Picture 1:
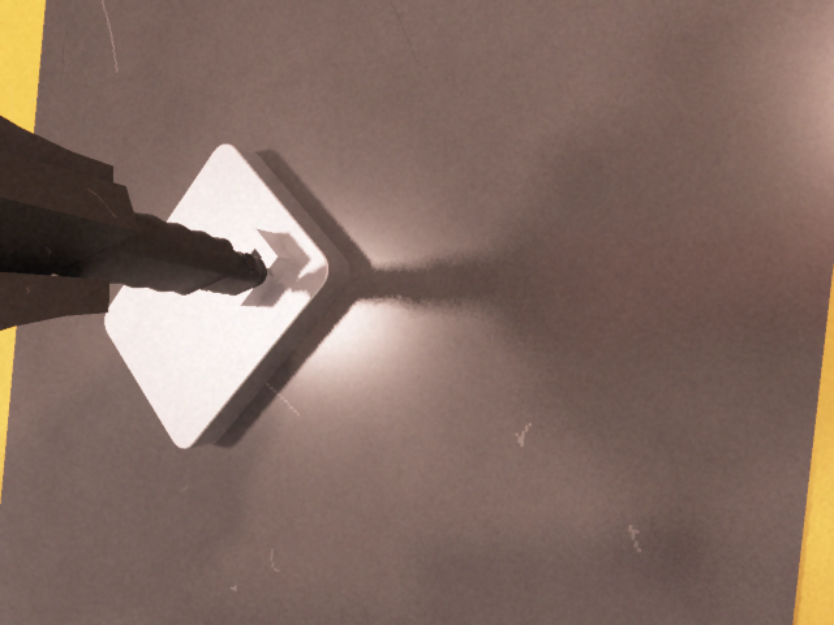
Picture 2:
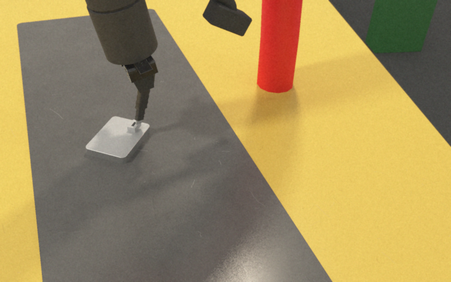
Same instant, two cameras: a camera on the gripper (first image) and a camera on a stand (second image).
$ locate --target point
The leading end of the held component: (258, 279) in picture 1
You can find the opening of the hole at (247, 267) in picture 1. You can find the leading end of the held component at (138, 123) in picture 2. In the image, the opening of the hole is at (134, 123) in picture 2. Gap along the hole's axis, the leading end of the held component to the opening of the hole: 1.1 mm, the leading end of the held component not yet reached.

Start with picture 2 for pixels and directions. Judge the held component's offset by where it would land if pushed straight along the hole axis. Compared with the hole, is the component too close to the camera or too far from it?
Too close
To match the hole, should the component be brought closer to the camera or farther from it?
Farther
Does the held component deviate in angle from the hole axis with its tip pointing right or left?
left
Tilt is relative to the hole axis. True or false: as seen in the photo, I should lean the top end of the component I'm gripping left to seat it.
True
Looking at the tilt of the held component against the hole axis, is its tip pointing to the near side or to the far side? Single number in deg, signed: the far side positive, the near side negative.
-5
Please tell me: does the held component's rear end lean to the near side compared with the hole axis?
no
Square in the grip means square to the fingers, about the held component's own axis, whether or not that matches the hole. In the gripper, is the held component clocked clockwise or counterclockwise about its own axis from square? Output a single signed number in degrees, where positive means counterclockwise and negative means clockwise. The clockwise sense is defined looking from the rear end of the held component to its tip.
+23
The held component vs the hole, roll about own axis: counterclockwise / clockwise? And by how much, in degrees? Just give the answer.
23 degrees clockwise
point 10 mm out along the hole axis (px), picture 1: (216, 263)
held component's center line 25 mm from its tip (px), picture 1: (195, 265)
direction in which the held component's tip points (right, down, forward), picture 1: [0.26, 0.06, 0.96]
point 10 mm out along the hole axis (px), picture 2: (133, 117)
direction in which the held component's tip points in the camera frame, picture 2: [-0.23, 0.84, 0.49]
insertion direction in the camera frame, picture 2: [-0.04, 0.79, 0.61]
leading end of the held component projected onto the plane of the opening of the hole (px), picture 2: (138, 124)
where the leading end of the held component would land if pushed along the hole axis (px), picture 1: (261, 279)
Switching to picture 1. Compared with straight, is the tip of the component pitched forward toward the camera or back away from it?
The tip is pitched back away from the camera.
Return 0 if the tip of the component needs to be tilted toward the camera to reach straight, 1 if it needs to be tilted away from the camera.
0
